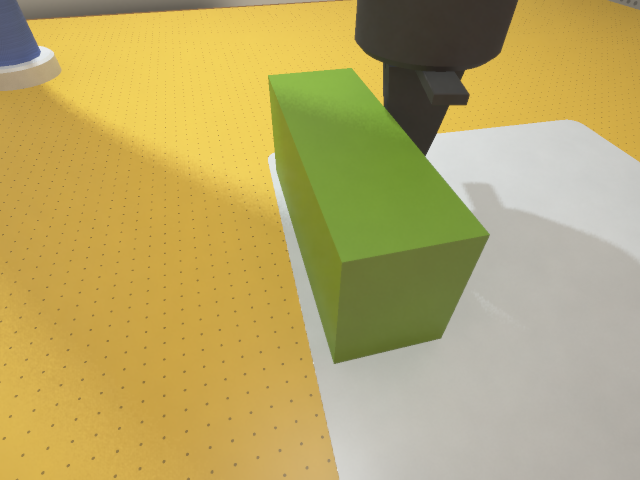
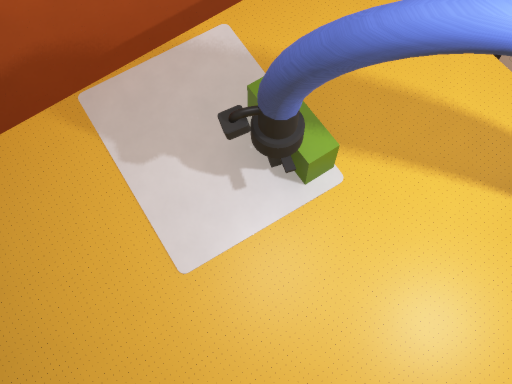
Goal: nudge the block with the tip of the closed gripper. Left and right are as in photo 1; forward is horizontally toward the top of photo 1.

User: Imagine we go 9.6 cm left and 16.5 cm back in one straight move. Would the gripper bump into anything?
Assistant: Yes
